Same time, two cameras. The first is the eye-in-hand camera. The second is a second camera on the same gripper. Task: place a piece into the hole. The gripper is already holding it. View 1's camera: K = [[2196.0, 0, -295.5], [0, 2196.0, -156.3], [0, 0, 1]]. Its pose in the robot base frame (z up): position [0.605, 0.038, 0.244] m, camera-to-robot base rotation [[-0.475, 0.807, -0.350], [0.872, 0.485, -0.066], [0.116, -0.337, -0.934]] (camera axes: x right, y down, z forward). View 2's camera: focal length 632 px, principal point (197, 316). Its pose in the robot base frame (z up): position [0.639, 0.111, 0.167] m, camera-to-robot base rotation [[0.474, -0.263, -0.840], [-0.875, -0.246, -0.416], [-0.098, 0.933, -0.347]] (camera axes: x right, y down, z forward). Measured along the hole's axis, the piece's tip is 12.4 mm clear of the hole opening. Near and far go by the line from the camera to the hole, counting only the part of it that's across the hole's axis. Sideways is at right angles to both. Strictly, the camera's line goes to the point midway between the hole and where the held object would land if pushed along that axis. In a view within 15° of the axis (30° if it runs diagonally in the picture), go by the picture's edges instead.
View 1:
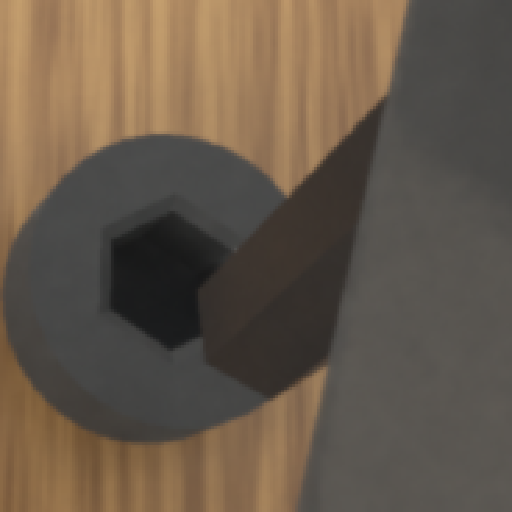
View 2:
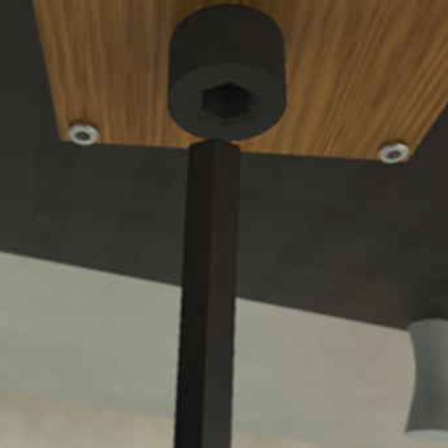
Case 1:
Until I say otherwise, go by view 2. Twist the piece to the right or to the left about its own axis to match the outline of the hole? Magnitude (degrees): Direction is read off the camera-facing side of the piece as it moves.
right, 5°
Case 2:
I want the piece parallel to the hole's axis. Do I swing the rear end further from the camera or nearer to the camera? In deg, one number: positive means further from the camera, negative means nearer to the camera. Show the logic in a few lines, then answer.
Tip at (214, 150)
30 mm back along its center line: (206, 341)
If it were straight, that would be at (214, 335)
The difference has a component of 7.8 px further from the camera
At about 2.21 px/mm, that's 7.8 / 2.21 = 3.5 mm
Its rear end leans asin(3.5 / 30) = 7° that way, so its tip points nearer to the camera
=> -7
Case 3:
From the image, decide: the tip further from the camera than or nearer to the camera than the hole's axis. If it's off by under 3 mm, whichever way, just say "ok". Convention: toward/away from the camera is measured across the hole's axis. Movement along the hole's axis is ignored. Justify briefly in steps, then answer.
View 2: tip at (214, 150), hole at (226, 105)
View 1: tip at (260, 329), hole at (174, 277)
Let g be the gap along the axis, d the offset away from view 2's camera, and s the offset to the right in view 2
s ≈ -2.0 mm
In view 2 it looks 6.4 mm out along the axis: 0.78 g + 0.62 d + 0.01 s = 6.4
In view 1 it looks 5.5 mm across the axis (down is positive): -0.85 d - 0.52 s = 5.5
Solving: g = 12.4 mm, d = -5.2 mm
=> nearer
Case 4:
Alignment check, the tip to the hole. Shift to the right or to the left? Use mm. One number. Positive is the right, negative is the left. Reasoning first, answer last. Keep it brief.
Tip at (214, 150), hole at (226, 105)
Gap along the axis ≈ 12.4 mm
Pushed straight in, it lands at (214, 84)
Its miss has a component of 11.9 px to the left
Scale that way ≈ 6.1 px/mm
Offset = 11.9 / 6.1 = 2.0 mm
=> 2.0
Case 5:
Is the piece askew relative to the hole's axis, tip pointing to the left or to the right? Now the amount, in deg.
right, 2°
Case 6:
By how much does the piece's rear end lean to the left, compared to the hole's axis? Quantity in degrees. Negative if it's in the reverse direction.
2
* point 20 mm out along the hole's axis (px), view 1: (251, 224)
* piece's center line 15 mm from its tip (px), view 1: (336, 261)
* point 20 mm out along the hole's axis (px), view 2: (227, 210)
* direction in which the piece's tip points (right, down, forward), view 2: [0.04, -0.97, 0.23]
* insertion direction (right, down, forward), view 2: [0.01, -0.94, 0.34]
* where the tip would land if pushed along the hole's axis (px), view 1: (211, 355)
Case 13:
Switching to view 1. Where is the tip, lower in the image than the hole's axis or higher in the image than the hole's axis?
lower
